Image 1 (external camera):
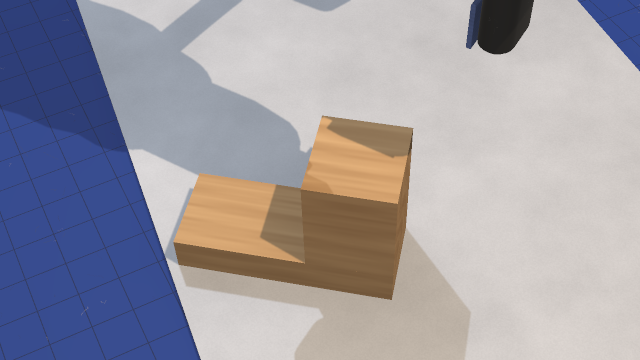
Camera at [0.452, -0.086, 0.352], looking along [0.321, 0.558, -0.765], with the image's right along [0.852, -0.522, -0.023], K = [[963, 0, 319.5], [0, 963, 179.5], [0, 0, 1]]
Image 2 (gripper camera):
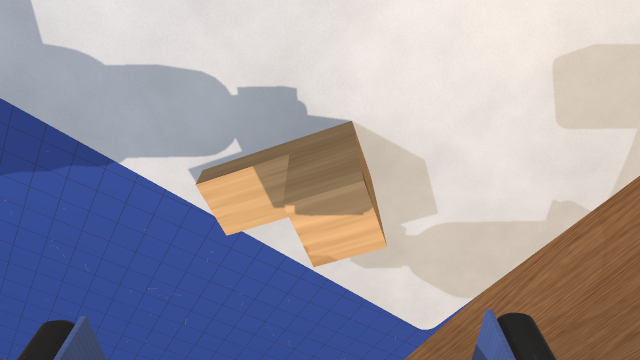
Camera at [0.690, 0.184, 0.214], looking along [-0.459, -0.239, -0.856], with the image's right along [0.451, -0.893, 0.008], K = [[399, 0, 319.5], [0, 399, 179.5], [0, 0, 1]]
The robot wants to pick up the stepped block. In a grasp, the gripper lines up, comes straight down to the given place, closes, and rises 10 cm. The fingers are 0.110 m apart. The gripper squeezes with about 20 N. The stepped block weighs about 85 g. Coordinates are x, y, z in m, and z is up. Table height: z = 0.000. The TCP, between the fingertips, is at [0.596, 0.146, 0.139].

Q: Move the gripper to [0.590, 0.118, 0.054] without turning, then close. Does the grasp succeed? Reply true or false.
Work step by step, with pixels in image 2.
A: Open fingertips: [234, 219] and [456, 215]
Their height above the table: 0.054 m
Way in: clear.
The fingers overlap it by 0.012 m from their tips.
Width at the pads: 0.045 m
Once gripped, the pads press on it head-on.
Weight: about 85 g
Center of mass: [310, 188], 0.015 m horizontally from the middle of where it's gripped
The pads can hold that.
Answer: true

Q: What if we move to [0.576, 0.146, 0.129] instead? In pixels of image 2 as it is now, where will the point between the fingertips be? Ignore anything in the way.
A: [265, 349]

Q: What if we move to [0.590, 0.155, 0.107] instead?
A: [263, 268]
